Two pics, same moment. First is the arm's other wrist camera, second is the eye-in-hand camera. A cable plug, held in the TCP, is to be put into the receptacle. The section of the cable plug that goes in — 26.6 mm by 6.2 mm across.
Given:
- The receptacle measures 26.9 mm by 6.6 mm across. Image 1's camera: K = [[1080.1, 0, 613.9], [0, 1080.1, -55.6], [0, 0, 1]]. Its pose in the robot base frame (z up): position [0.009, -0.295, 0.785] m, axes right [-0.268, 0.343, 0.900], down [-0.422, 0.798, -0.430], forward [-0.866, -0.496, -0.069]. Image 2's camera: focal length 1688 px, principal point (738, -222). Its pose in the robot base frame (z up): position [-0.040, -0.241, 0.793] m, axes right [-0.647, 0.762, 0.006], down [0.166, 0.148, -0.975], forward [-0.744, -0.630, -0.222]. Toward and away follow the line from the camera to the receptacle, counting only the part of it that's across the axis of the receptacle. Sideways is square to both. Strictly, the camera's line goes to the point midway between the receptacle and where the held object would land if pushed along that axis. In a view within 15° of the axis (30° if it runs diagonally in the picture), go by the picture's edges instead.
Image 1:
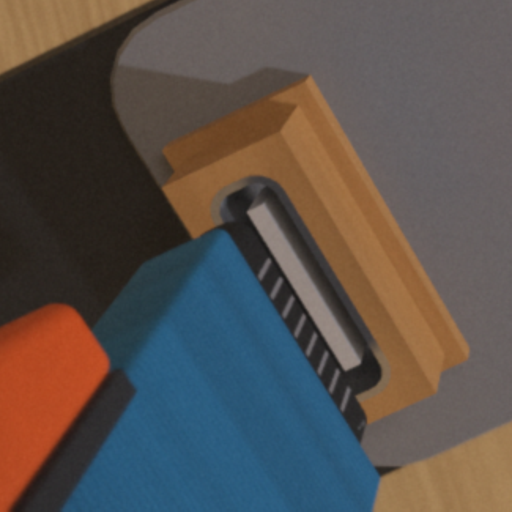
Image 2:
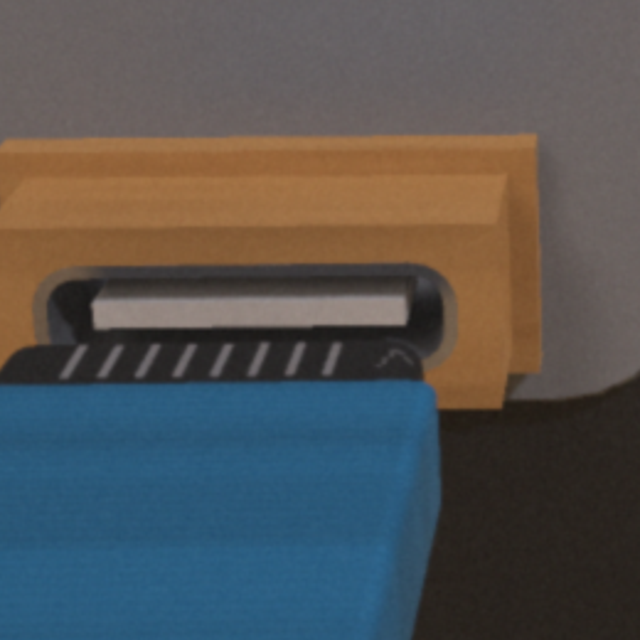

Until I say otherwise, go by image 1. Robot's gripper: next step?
It's lined up and straight, so guide it straight in.
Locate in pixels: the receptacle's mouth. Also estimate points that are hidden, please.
(302, 293)
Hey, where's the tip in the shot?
(283, 334)
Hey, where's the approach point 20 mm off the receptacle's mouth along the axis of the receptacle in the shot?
(246, 414)
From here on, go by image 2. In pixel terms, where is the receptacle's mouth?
(246, 320)
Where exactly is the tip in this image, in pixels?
(216, 384)
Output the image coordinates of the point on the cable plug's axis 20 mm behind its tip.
(113, 603)
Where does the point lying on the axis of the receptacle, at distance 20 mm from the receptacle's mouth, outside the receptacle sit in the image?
(158, 508)
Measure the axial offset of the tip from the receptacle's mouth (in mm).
8 mm
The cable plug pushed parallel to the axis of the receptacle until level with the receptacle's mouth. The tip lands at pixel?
(246, 320)
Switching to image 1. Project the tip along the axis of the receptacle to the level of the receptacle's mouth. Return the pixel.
(302, 293)
